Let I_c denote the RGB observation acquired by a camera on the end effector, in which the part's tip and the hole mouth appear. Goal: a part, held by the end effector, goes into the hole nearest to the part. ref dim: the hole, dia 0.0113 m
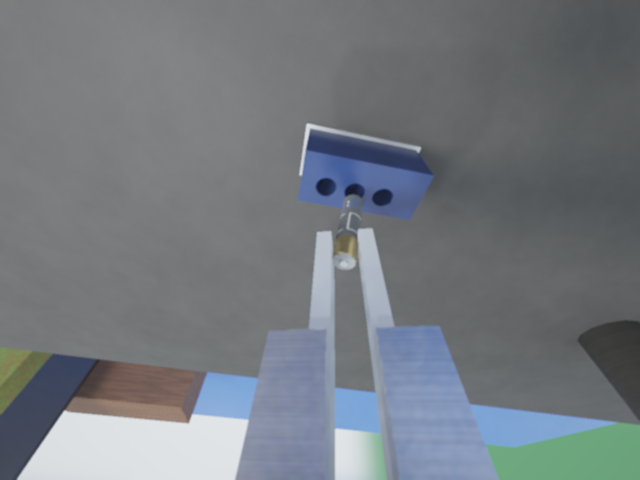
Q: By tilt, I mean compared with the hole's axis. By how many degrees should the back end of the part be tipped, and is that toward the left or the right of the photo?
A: 9°, toward the right.
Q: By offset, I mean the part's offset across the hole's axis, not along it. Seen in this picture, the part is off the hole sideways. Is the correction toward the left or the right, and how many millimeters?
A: Toward the right, 1.5 mm
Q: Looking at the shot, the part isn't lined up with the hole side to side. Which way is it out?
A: Left
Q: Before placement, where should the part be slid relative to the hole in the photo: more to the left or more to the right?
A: It should be slid more to the right.
